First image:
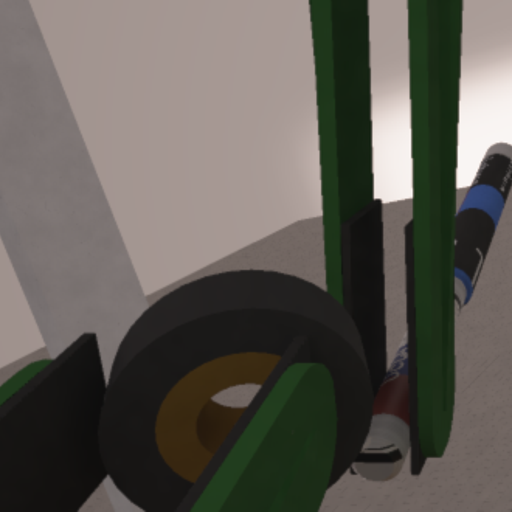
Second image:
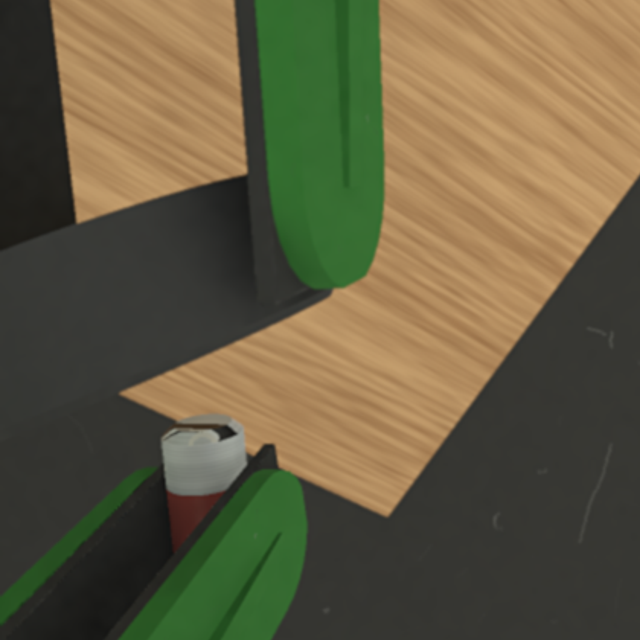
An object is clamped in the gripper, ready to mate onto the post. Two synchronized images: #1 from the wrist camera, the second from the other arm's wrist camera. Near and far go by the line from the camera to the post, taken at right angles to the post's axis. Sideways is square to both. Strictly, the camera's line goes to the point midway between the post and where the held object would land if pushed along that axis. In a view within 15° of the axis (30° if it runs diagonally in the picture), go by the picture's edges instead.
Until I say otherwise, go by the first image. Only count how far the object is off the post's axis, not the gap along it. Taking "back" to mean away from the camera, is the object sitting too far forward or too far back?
too far forward
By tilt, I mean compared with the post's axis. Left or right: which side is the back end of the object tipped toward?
Right
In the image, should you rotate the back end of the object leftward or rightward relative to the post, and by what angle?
Leftward, 19.9°
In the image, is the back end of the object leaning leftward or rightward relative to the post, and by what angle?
Rightward, 19.9°
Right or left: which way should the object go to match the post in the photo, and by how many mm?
Right, 24 mm
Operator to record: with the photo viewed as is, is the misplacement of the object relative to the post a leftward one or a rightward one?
Leftward
